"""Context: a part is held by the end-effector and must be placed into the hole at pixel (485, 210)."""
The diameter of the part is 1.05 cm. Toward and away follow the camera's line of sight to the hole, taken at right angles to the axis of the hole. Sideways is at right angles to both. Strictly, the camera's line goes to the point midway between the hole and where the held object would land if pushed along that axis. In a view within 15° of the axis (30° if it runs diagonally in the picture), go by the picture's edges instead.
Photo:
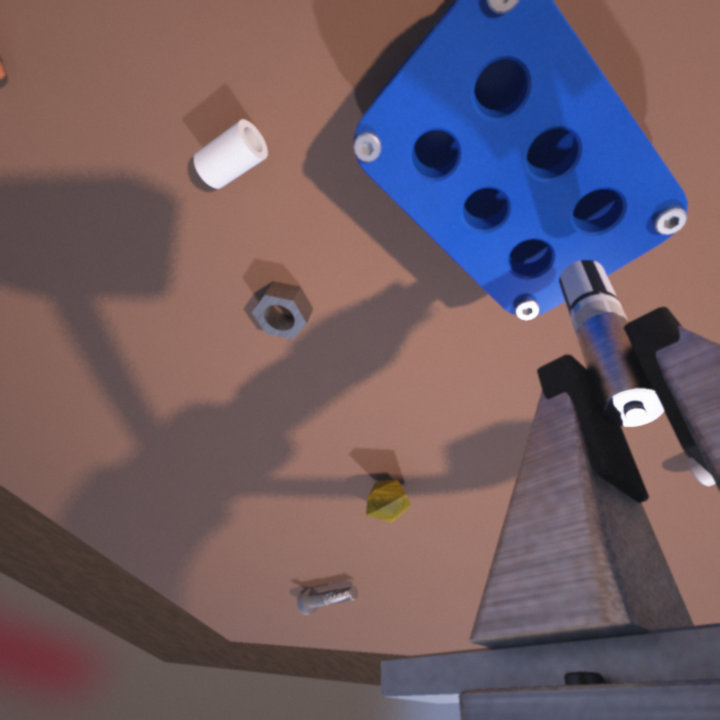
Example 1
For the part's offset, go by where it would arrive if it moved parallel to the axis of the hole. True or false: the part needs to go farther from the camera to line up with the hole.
False
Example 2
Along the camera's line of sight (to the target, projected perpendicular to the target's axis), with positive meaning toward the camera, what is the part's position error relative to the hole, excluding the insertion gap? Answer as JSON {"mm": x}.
{"mm": -20.7}
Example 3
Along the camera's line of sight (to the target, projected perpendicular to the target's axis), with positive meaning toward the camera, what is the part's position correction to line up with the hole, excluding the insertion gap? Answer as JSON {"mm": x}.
{"mm": 20.7}
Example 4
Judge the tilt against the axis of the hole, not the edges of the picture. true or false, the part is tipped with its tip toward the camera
true
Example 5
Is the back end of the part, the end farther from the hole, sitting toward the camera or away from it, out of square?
Away from it
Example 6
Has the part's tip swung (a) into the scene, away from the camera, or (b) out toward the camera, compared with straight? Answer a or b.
b
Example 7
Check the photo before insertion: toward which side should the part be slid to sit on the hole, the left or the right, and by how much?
The left, 18.5 mm
